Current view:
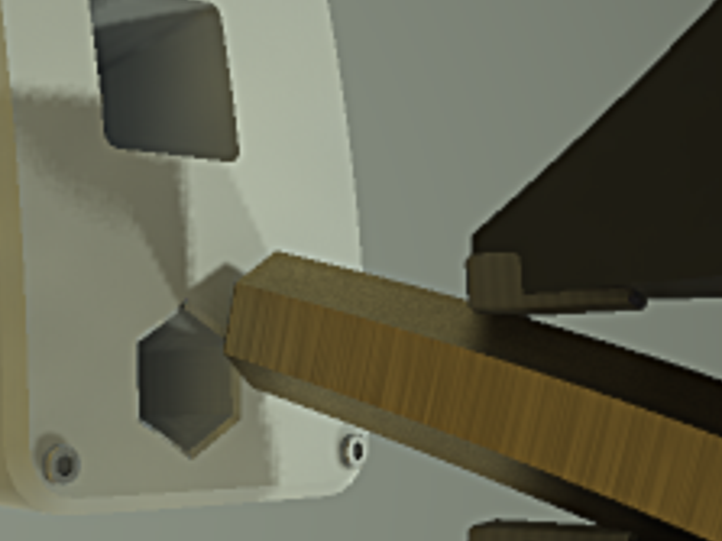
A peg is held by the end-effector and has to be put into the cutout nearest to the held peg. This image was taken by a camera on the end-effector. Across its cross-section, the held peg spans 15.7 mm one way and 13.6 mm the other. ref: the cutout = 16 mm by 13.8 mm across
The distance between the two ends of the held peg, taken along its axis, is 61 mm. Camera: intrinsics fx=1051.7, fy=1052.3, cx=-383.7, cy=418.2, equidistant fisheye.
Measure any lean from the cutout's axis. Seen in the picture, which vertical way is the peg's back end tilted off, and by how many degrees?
Down, 18°

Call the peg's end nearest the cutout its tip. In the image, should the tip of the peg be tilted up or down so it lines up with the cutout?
down

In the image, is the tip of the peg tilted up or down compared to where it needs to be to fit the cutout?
up

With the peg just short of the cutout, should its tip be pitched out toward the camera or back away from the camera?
Back away from the camera

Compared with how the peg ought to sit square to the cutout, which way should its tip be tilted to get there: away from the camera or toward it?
Away from the camera

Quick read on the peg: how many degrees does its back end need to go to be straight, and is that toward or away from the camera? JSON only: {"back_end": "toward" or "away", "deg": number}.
{"back_end": "toward", "deg": 12}

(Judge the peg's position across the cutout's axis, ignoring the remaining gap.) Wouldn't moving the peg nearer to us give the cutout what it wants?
Yes

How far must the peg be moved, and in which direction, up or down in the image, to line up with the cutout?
6.1 mm down

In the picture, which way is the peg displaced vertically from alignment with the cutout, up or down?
Up

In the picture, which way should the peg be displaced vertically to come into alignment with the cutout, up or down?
Down
